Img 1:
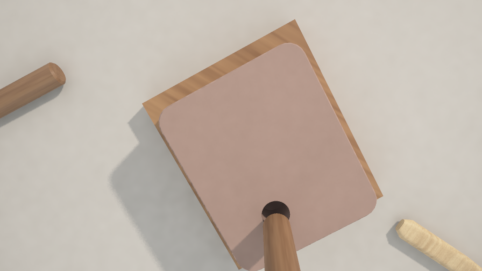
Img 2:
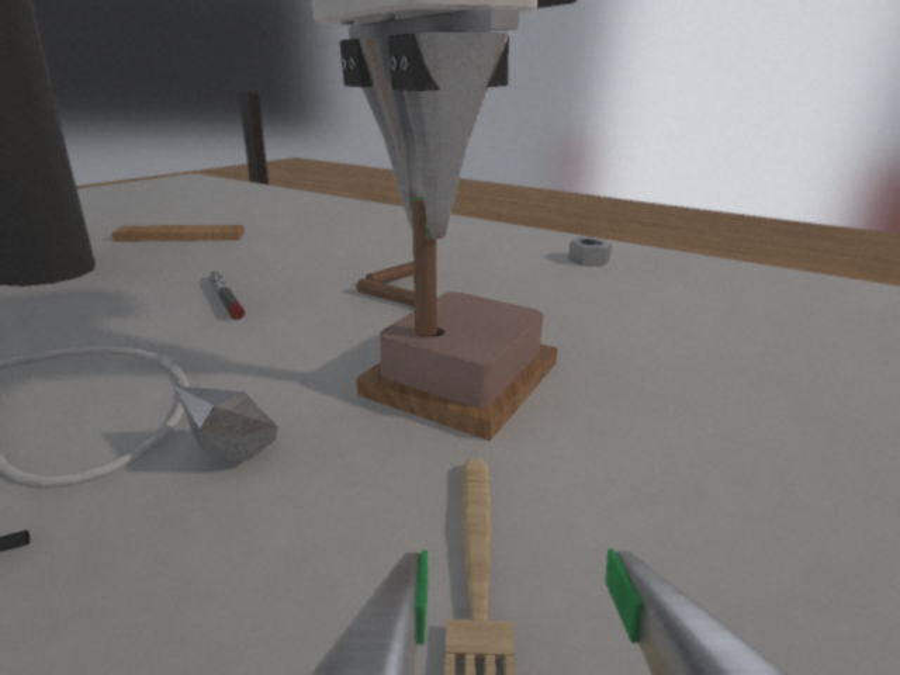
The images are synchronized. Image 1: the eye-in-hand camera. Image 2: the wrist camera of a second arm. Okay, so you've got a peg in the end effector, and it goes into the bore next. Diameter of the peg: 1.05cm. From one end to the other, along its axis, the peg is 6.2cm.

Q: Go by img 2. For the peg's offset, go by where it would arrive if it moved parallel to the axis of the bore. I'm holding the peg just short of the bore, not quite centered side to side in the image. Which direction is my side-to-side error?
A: Leftward.

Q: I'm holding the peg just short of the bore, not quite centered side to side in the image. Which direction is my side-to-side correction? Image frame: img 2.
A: Rightward.

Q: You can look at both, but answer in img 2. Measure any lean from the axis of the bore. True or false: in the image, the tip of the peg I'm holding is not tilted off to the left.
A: True

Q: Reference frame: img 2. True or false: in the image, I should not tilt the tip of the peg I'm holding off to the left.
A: False

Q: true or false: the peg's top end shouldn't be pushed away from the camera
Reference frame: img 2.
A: true

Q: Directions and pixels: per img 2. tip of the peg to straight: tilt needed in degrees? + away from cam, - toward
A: +3°

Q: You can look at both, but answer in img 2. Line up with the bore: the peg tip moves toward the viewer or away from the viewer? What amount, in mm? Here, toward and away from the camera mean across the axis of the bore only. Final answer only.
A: Away, 2.5 mm

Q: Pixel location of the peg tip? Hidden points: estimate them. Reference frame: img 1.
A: (276, 225)

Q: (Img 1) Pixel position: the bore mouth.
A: (275, 214)

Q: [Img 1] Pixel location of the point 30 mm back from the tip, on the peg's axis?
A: (281, 263)

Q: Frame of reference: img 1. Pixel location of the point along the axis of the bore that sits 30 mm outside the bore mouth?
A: (285, 250)

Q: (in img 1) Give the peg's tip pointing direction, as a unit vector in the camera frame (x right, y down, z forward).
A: [0.04, -0.16, 0.99]

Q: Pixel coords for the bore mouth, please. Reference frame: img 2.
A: (433, 332)

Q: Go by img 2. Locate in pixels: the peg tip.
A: (426, 333)

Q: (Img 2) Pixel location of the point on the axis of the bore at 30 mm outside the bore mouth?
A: (434, 272)

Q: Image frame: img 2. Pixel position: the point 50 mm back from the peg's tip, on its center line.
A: (424, 228)

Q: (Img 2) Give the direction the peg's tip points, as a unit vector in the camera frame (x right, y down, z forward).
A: [-0.01, 0.92, 0.40]

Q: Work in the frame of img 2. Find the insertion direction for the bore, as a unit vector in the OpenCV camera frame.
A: [-0.04, 0.90, 0.44]

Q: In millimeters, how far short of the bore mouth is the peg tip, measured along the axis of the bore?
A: 0.4 mm

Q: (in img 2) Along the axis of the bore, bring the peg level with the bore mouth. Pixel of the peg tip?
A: (426, 334)

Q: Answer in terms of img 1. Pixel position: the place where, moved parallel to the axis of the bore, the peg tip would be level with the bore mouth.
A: (276, 225)

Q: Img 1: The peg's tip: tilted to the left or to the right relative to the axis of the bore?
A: Right

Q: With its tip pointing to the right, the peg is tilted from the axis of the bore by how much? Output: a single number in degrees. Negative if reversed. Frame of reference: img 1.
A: 3
